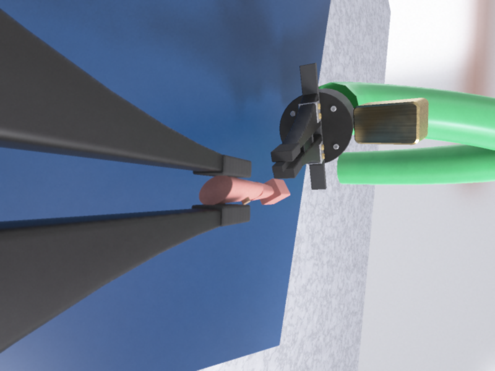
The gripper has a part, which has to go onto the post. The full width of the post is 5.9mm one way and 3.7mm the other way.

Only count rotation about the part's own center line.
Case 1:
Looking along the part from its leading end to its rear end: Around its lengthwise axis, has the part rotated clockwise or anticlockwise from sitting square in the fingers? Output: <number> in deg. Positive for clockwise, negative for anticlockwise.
+29
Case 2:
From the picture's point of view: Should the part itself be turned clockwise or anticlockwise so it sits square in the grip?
Clockwise
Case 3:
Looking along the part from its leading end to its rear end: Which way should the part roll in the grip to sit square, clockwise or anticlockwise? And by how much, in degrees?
29° anticlockwise
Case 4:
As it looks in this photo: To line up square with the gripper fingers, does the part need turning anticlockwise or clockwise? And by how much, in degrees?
29° clockwise
